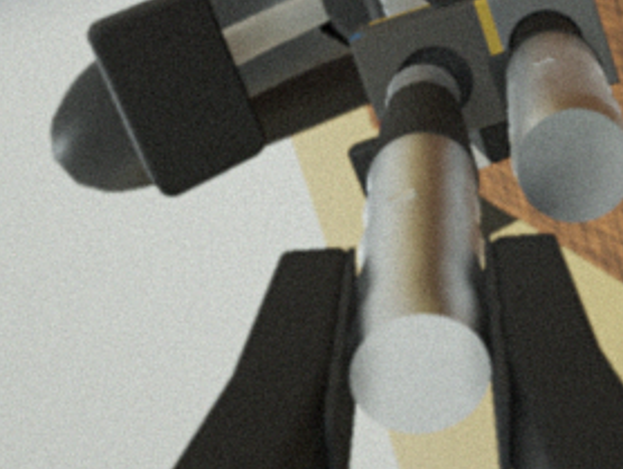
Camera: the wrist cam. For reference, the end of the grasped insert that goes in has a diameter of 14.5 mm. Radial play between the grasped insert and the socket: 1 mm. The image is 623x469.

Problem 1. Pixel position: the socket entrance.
(434, 83)
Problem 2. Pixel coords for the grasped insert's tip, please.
(423, 96)
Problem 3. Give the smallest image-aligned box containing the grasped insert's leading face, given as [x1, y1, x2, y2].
[388, 64, 457, 128]
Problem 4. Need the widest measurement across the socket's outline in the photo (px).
78
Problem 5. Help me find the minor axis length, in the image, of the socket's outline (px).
75
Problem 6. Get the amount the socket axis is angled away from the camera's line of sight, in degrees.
16
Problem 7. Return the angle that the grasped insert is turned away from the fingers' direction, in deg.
0
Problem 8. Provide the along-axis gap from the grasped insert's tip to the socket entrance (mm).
13
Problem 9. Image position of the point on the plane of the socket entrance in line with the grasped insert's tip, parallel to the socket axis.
(427, 79)
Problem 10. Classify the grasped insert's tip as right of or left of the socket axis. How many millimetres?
2 mm left
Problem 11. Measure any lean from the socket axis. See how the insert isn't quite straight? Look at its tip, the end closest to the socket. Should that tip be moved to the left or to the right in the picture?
Right
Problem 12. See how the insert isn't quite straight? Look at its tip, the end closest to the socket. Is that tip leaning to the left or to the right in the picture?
Left
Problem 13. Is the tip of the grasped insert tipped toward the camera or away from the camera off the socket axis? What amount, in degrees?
6 degrees toward
